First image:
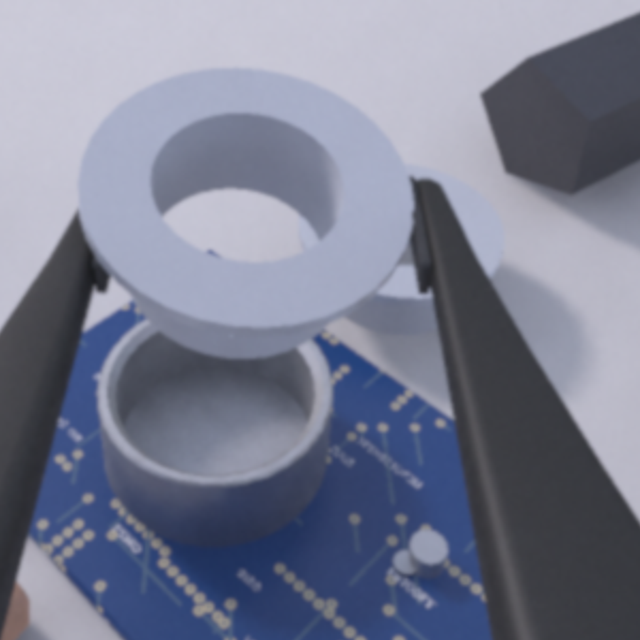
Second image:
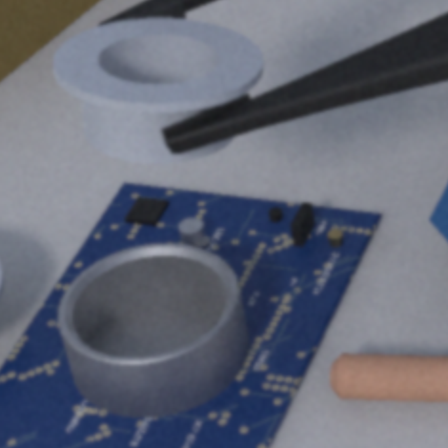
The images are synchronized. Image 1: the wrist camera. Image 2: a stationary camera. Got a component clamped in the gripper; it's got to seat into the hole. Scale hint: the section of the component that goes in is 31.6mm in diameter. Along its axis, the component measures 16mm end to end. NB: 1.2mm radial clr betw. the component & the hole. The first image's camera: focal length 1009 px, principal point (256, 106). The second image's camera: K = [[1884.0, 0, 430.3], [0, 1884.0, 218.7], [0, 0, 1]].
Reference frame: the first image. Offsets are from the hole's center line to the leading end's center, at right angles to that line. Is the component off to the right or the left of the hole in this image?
The right
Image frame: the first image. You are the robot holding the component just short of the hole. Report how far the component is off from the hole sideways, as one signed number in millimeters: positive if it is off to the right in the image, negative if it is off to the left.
+3.3 mm
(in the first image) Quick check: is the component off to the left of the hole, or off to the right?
It's off to the right.
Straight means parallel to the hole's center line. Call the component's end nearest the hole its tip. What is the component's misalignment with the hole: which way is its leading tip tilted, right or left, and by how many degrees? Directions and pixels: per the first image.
Left, 4.9 degrees
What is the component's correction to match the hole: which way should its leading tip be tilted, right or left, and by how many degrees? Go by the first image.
Right, 4.9 degrees
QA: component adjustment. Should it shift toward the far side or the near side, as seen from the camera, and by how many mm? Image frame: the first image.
Far side, 11.6 mm
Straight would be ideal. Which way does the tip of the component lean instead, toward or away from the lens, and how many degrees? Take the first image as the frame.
Away from the lens, 11.1°
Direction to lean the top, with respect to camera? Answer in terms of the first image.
Away from the camera.
